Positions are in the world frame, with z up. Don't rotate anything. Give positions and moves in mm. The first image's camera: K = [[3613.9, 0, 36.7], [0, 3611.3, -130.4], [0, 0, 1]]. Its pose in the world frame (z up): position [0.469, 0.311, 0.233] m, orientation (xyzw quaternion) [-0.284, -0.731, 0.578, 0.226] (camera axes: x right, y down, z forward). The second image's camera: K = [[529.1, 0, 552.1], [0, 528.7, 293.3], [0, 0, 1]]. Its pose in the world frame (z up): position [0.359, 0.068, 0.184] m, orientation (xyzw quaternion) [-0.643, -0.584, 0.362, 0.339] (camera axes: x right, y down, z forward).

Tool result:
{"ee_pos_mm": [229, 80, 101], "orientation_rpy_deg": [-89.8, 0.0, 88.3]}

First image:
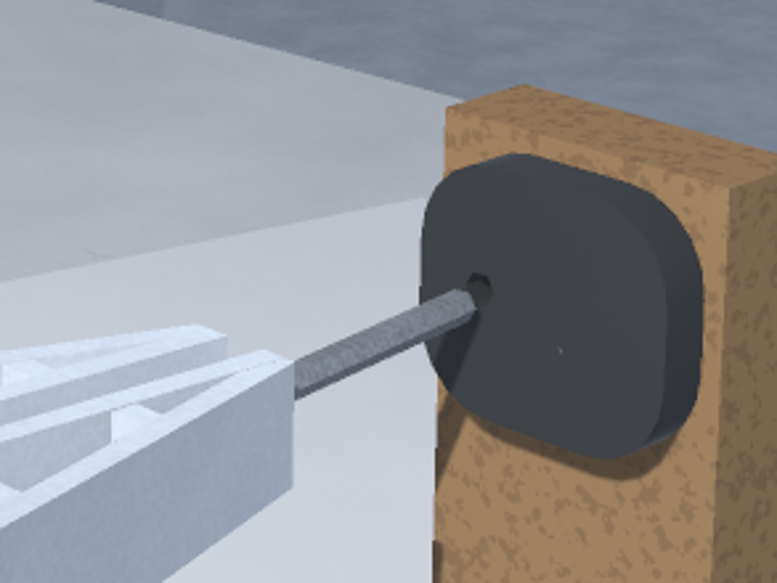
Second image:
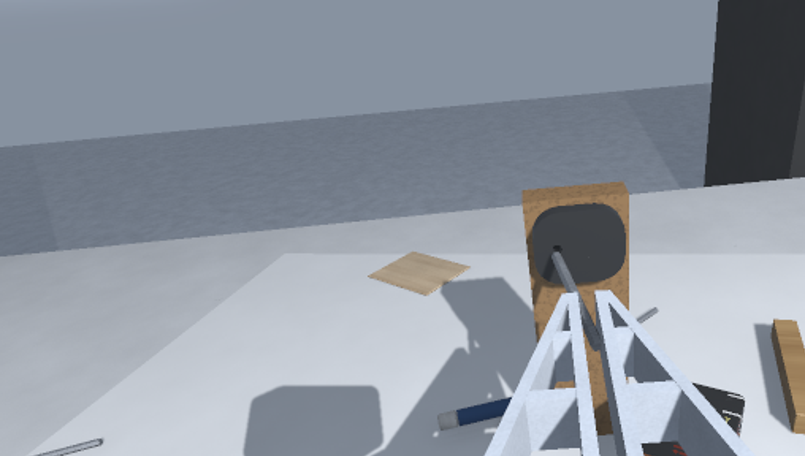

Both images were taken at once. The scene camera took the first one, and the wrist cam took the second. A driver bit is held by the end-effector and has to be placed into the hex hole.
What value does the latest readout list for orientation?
[-89.8, 0.0, 88.3]

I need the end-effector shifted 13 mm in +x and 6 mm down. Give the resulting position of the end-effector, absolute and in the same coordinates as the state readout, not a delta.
[242, 80, 95]
